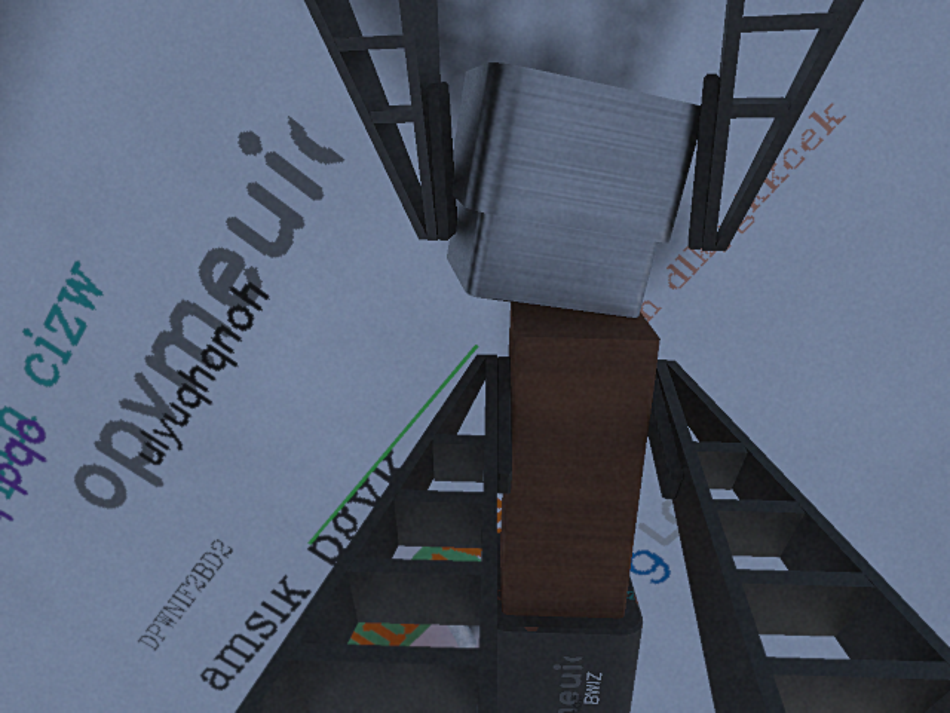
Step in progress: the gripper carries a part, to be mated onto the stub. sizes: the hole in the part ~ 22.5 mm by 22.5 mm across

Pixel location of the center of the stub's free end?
(579, 317)
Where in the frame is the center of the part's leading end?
(535, 286)
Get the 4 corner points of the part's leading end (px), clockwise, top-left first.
(445, 257), (586, 278), (642, 320), (466, 296)
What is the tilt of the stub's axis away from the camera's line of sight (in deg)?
73°
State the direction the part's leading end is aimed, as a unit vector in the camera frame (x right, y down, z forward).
[-0.18, 0.93, 0.32]
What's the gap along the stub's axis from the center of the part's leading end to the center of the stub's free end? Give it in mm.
2.5 mm
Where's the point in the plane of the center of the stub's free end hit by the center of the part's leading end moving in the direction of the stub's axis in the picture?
(534, 299)
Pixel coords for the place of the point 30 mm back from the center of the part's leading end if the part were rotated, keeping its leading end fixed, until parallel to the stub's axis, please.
(545, 107)
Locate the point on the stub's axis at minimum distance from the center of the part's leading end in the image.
(580, 302)
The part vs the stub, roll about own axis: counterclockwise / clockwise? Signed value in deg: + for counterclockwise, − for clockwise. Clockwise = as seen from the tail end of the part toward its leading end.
10
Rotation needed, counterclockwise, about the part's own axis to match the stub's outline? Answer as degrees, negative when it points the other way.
-10
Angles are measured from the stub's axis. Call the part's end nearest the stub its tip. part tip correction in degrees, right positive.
8
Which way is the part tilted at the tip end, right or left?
Left
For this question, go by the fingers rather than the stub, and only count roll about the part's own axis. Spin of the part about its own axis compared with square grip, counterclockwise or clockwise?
counterclockwise
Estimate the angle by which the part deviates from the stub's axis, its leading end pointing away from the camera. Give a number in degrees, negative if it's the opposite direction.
-3
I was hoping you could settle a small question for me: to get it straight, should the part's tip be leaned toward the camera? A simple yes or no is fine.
No
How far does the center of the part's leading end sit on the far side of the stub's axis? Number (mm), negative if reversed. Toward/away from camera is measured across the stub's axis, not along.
9.4
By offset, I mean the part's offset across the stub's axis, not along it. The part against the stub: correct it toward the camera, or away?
toward the camera
